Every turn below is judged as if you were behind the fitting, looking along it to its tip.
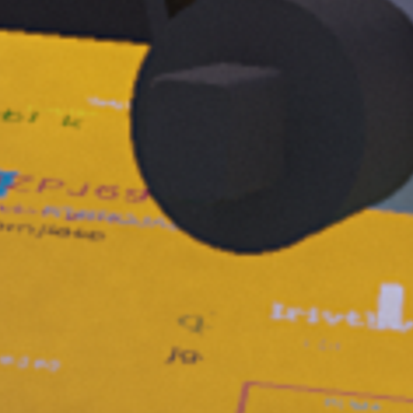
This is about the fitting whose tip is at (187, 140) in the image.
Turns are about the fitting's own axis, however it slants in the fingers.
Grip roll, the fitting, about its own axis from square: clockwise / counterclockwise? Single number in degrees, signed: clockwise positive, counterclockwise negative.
-6
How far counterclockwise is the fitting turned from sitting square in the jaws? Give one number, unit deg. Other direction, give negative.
+6
